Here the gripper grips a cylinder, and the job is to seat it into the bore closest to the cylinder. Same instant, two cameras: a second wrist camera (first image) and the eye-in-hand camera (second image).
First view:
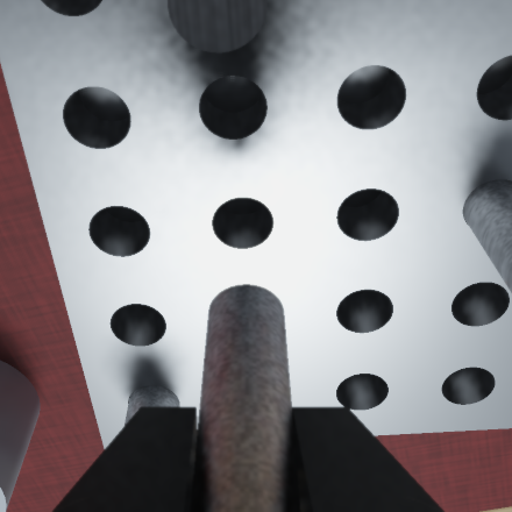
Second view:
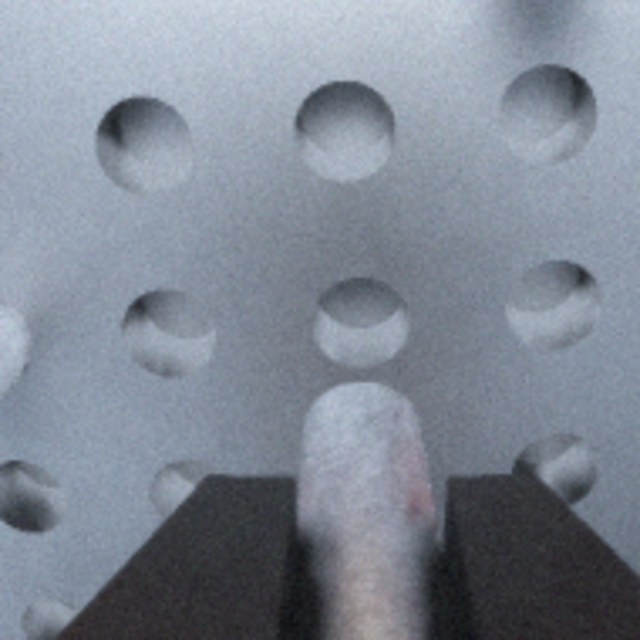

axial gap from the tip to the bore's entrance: 24.1 mm
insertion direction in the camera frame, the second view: [0.00, -0.15, 0.99]
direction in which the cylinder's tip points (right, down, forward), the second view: [-0.02, -0.17, 0.98]

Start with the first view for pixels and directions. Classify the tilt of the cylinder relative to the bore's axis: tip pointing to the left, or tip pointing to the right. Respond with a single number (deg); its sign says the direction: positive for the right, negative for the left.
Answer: 1.4
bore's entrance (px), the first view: [242, 223]
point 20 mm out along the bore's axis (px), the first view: [245, 300]
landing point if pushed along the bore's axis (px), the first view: [243, 219]
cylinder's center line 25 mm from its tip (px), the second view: [372, 613]
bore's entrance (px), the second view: [360, 323]
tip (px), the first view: [246, 314]
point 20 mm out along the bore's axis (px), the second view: [362, 404]

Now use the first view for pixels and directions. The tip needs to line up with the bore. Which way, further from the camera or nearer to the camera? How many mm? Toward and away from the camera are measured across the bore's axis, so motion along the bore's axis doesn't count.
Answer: further, 0.9 mm
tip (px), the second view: [361, 434]
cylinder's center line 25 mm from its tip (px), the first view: [245, 482]
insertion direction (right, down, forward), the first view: [0.00, -0.46, 0.89]

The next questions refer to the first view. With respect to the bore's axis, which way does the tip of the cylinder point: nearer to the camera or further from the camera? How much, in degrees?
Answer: further, 1.2°
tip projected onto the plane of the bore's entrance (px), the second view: [360, 330]

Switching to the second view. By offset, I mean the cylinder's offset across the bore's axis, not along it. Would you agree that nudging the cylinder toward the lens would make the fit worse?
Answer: No

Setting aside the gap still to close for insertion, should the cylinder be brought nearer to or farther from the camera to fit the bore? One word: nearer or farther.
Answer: nearer
